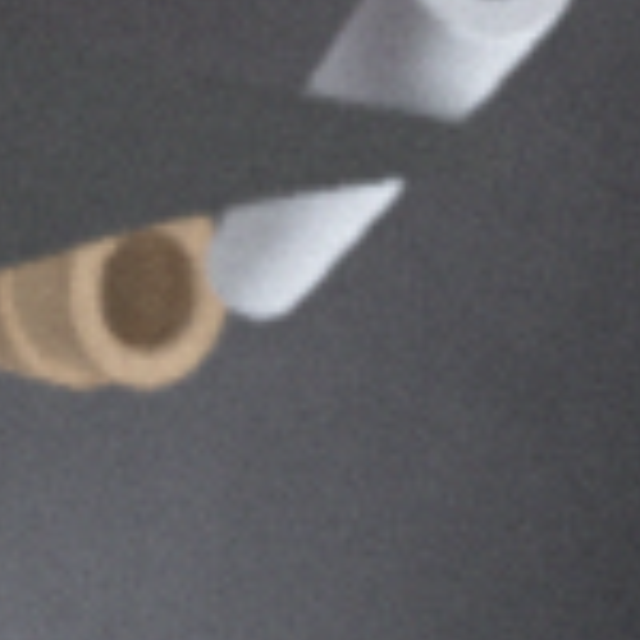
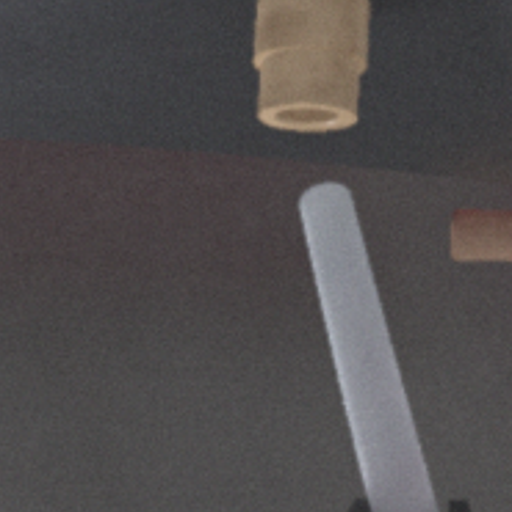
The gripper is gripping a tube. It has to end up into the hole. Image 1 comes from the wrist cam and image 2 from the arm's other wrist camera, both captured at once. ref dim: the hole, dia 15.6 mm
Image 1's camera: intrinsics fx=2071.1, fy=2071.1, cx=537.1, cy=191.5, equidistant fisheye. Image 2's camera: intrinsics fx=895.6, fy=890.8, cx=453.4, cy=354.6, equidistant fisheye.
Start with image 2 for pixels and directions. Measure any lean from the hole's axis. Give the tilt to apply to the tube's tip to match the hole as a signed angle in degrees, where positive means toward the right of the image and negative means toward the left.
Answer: +11.2°
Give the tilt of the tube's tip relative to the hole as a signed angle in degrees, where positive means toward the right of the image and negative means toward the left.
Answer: -11.2°
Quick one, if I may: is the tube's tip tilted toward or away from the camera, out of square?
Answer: Away
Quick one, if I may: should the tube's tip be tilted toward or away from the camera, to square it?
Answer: Toward
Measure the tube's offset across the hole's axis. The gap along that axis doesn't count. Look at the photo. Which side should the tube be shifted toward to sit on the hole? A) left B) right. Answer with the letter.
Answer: A
